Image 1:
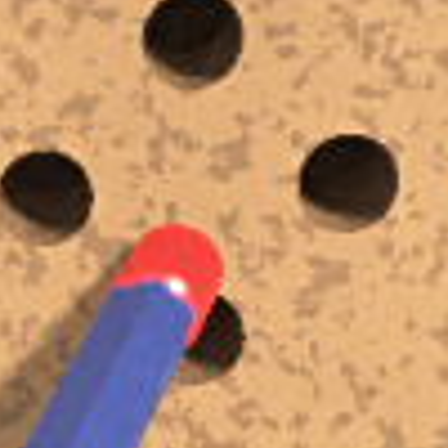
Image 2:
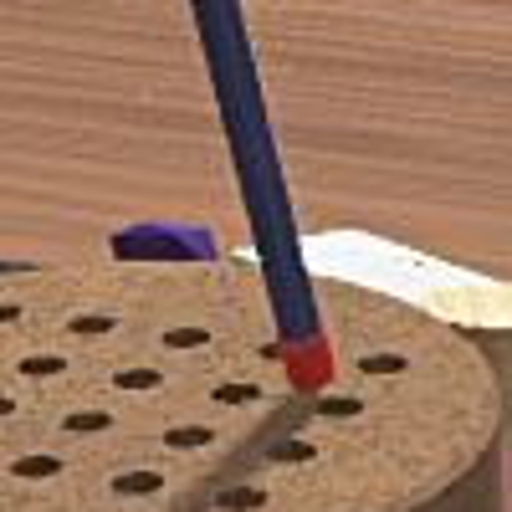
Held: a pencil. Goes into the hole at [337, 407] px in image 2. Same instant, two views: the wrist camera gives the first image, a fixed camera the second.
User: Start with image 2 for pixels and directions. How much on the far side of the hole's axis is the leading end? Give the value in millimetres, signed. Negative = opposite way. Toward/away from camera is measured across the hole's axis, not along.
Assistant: +6
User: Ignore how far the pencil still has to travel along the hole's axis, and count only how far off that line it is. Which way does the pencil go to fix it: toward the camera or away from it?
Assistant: Toward the camera, 6 mm.
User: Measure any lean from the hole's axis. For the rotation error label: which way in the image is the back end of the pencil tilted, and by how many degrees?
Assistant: Left, 8.8°
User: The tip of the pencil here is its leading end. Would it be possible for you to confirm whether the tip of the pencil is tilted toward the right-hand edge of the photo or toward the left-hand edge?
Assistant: It is tilted toward the right-hand edge.
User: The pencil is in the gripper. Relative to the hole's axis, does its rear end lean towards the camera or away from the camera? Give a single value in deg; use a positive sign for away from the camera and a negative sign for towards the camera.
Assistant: -17.8
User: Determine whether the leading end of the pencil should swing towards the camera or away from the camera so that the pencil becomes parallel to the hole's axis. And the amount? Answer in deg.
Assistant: towards, 17.8 degrees
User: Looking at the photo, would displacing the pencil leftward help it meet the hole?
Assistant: No
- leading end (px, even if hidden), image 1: [179, 262]
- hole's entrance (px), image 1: [195, 337]
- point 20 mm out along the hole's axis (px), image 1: [204, 392]
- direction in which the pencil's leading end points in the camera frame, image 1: [0.37, -0.53, 0.76]
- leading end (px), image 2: [313, 379]
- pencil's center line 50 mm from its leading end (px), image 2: [252, 146]
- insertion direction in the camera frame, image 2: [0.09, 0.90, 0.43]
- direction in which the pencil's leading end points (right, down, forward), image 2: [0.27, 0.71, 0.65]
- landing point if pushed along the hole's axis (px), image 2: [313, 392]
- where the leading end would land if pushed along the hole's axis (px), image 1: [178, 257]
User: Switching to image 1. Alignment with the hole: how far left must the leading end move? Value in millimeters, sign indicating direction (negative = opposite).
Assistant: -2
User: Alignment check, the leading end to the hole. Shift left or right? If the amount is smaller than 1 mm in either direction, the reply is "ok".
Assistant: right
